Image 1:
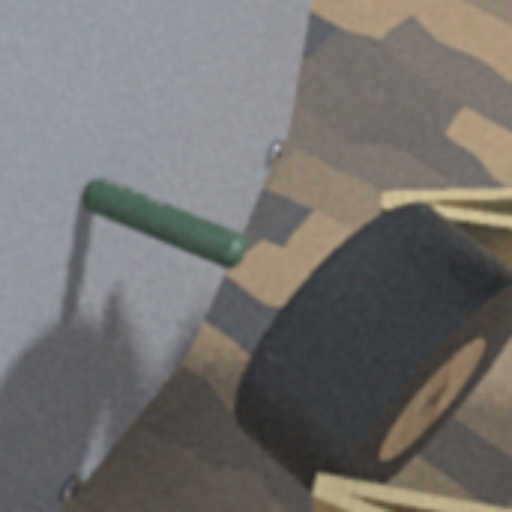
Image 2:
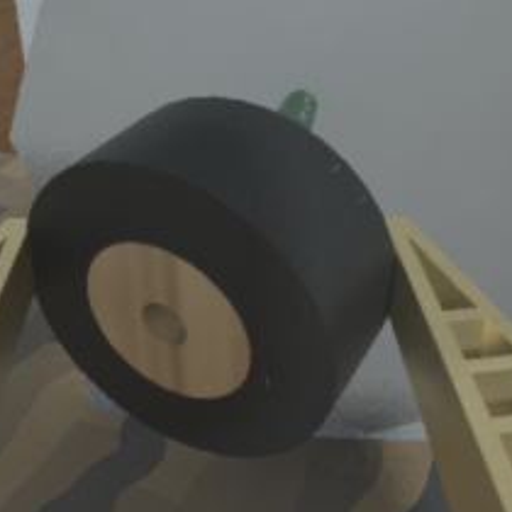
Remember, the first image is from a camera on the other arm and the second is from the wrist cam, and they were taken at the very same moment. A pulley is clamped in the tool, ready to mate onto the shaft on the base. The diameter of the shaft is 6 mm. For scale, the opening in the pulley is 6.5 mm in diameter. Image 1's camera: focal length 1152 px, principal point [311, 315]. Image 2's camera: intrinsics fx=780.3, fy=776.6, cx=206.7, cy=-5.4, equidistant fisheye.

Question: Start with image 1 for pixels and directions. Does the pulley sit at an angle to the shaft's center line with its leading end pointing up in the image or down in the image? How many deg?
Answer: Up, 17 degrees
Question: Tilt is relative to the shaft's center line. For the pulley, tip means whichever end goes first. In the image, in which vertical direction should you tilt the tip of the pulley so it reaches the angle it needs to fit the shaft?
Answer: Down
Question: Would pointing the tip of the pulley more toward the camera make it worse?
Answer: No
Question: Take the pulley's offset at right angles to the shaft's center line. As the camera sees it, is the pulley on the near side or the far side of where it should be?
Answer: the far side
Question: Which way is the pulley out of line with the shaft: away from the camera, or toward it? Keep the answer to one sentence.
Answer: It is out of line away from the camera.
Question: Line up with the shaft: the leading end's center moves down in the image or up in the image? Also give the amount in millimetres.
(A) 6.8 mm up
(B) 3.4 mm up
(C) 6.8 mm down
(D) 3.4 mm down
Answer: B
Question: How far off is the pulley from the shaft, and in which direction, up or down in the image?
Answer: 3.4 mm down
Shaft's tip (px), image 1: [241, 254]
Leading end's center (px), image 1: [334, 316]
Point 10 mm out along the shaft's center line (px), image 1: [299, 278]
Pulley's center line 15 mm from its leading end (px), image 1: [408, 378]
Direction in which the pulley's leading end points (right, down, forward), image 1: [-0.72, -0.62, 0.31]
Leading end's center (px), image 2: [245, 242]
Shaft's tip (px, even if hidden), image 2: [280, 170]
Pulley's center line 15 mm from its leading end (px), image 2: [186, 302]
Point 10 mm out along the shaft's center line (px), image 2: [270, 202]
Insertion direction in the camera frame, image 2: [0.23, -0.26, 0.94]
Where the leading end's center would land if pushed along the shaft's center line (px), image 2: [265, 183]
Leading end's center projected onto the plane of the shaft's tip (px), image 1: [235, 275]
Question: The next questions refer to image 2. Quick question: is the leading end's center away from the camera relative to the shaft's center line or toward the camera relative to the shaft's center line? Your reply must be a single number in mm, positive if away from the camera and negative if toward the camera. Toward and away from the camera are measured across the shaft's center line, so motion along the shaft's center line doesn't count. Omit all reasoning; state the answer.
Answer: 3.2
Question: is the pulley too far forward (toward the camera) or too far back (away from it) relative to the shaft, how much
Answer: too far back, 3.2 mm
